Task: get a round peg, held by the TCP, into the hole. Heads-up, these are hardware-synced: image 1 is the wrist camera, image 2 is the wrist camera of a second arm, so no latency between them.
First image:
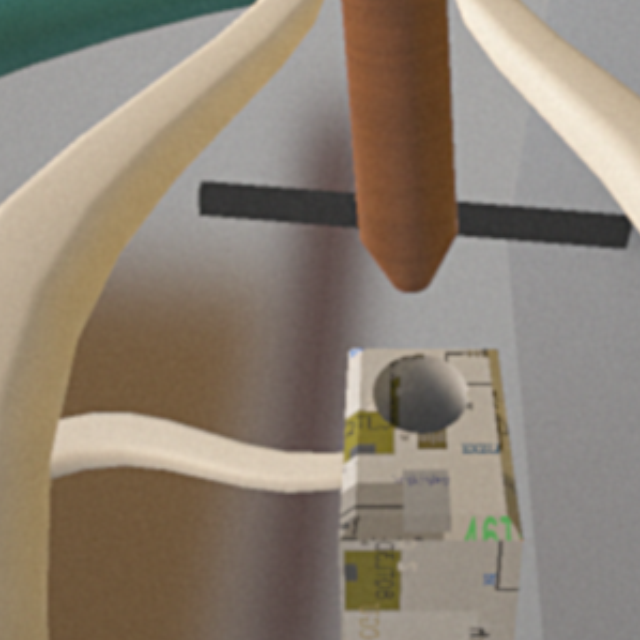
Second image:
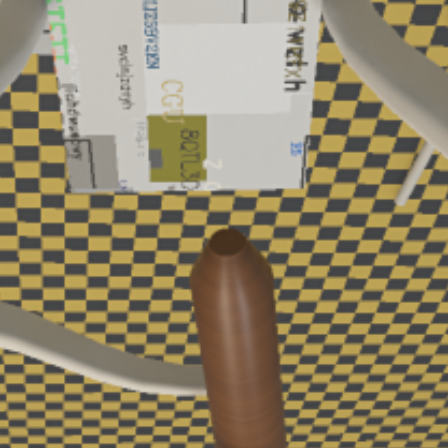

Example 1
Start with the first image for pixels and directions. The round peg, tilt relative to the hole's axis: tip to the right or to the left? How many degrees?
right, 4 degrees
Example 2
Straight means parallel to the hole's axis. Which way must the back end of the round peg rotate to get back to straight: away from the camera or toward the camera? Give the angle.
Toward the camera, 5°
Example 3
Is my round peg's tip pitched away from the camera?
No.
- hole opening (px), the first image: (420,392)
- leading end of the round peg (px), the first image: (411,280)
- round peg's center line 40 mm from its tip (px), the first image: (398,68)
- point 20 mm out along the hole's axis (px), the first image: (422,308)
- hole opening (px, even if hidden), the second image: (224,141)
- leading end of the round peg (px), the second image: (227,241)
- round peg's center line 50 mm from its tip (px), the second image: (245,396)
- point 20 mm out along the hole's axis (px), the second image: (223,214)
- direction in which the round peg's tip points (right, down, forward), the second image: [-0.10, -0.84, -0.54]
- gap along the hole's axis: 25.6 mm
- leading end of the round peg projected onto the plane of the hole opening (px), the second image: (229,148)
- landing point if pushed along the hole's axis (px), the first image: (409,389)
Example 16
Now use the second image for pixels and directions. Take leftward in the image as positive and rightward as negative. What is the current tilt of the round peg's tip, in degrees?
5°
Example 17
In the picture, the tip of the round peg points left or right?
left
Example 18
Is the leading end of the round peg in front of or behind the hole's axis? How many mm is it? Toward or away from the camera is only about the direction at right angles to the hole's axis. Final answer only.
in front, 1.9 mm
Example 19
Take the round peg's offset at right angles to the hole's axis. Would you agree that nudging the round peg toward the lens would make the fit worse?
Yes
